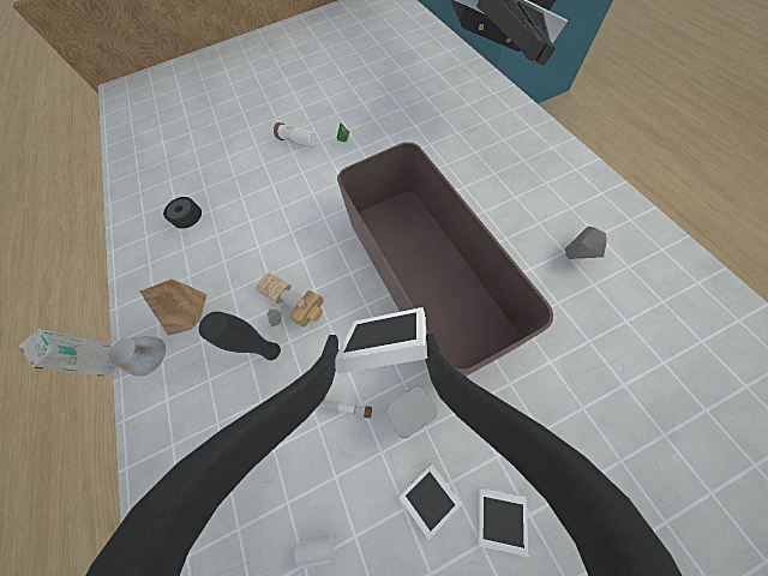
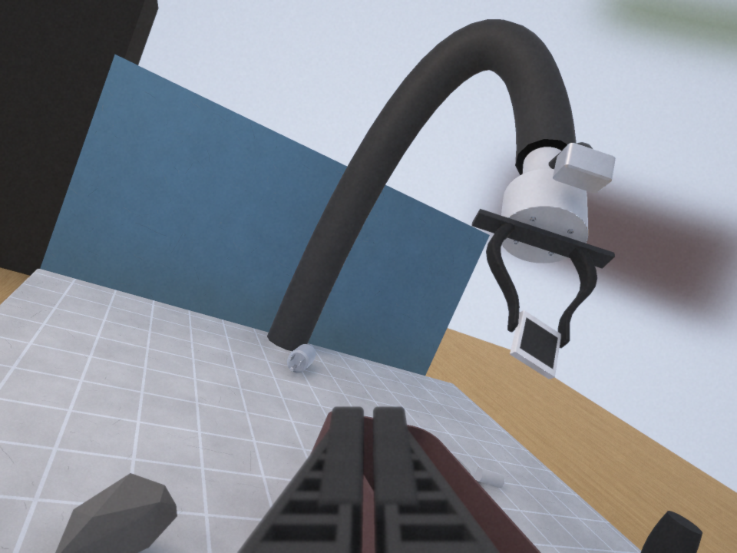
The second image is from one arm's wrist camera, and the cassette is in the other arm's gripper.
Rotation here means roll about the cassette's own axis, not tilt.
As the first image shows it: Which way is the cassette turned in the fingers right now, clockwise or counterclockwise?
Counterclockwise

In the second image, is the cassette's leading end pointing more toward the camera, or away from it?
Toward
